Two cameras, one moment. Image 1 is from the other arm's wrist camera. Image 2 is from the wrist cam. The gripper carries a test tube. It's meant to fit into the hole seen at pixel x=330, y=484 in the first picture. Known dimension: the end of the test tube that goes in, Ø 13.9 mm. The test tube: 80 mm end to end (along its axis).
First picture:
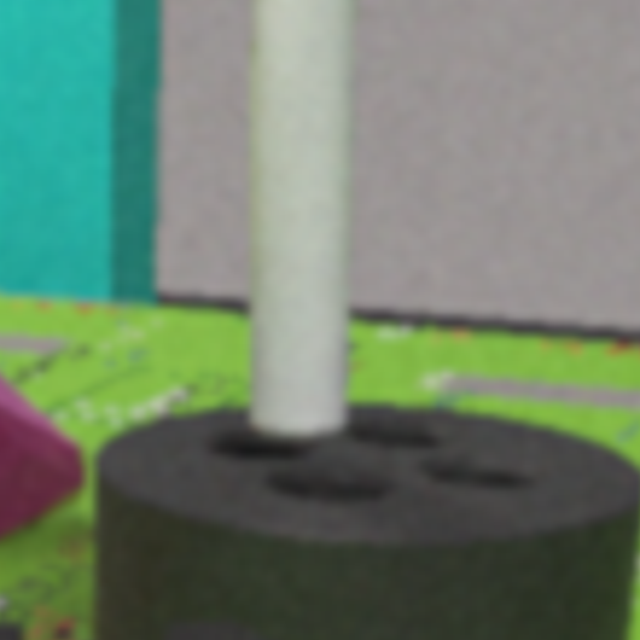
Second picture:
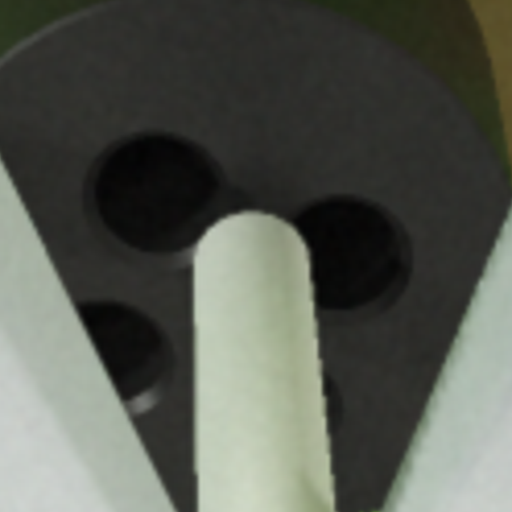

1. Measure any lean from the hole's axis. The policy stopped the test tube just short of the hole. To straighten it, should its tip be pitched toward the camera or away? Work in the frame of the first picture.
Its tip should be pitched away from the camera.

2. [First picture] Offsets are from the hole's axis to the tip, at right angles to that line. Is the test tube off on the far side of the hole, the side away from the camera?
Yes

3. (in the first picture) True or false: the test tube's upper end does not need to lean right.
false

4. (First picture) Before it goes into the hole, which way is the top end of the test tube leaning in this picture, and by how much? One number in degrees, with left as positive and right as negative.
2°

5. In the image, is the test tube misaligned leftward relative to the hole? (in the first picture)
Yes

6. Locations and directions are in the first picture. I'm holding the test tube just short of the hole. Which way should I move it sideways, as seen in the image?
Right.
